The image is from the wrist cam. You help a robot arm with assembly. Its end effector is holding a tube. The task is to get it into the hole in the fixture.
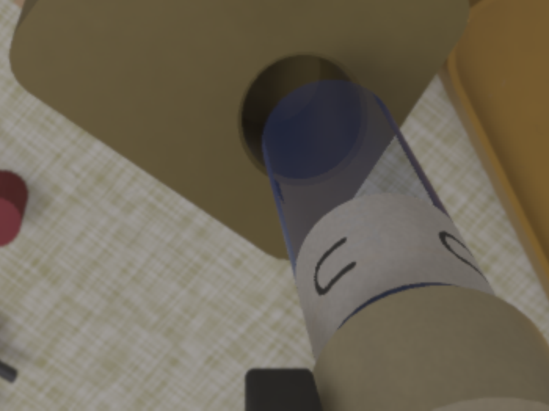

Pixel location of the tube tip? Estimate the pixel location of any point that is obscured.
[328, 138]
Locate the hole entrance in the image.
[303, 118]
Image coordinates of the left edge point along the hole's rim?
[242, 121]
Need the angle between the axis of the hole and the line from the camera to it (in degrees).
27.7°
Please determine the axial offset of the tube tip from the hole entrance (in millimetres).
16.6 mm
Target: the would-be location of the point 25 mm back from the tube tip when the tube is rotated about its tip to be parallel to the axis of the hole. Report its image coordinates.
[376, 202]
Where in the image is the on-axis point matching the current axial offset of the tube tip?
[327, 152]
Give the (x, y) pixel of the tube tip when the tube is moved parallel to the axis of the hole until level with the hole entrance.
[304, 106]
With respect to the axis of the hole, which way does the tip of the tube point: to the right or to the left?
Right
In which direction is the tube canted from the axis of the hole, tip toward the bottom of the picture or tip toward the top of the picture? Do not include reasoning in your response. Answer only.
Up
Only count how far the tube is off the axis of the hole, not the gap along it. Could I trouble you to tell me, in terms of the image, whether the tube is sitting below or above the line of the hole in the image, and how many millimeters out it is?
Above, 2.7 mm
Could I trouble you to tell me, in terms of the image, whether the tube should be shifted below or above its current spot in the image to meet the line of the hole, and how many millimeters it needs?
Below, 2.7 mm
